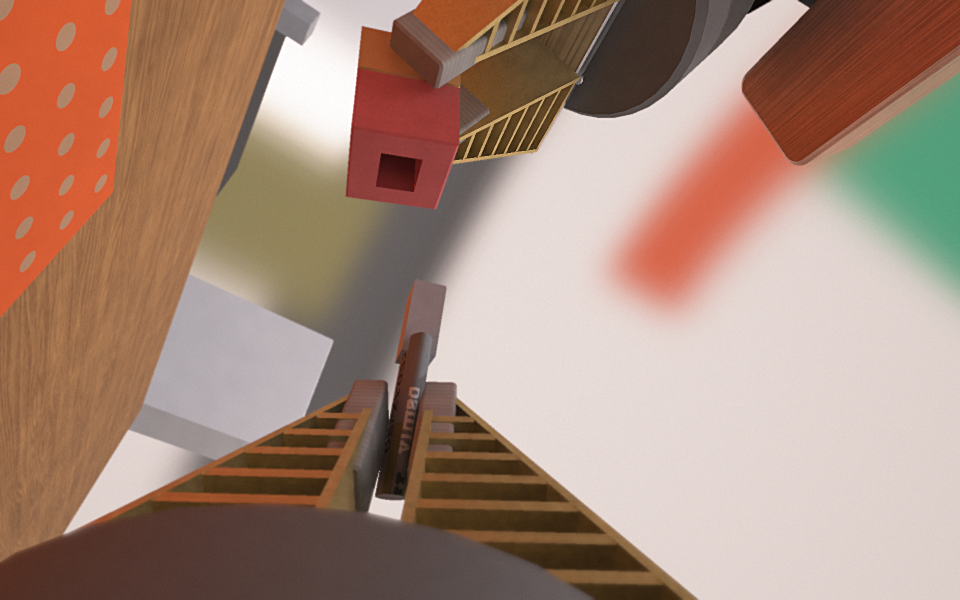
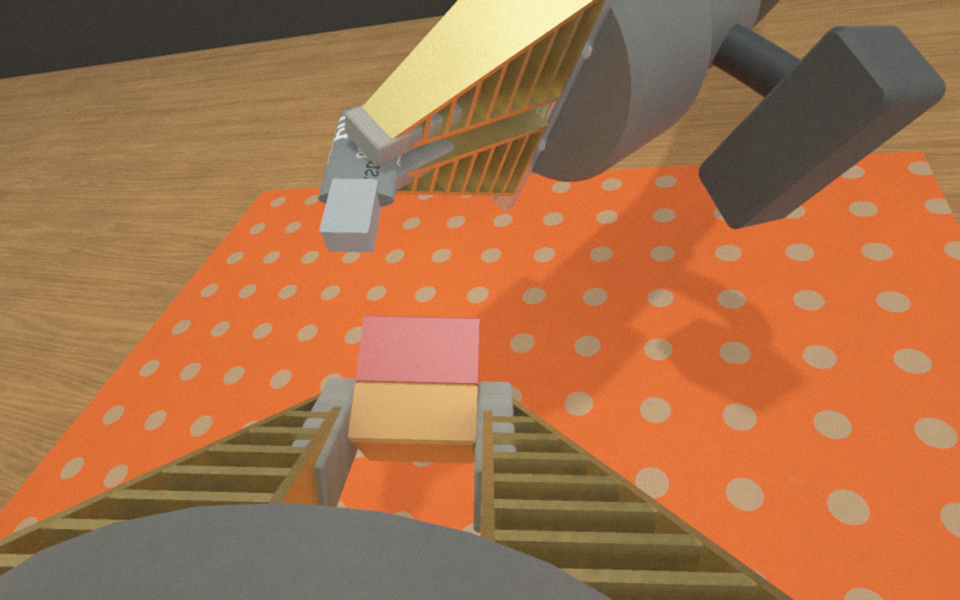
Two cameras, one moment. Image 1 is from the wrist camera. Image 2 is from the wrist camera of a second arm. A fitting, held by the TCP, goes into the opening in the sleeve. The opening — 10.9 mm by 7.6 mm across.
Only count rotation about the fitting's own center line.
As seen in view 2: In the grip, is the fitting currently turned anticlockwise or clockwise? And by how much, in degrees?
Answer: Anticlockwise, 14.3°
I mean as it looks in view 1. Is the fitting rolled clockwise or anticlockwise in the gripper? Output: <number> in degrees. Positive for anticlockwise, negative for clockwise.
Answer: -14.3
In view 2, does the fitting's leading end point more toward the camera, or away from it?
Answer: Toward
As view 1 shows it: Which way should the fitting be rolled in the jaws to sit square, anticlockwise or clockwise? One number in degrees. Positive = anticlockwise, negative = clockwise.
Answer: 14.3
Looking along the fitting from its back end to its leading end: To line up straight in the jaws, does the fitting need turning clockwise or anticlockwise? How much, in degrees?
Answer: Anticlockwise, 14.3°
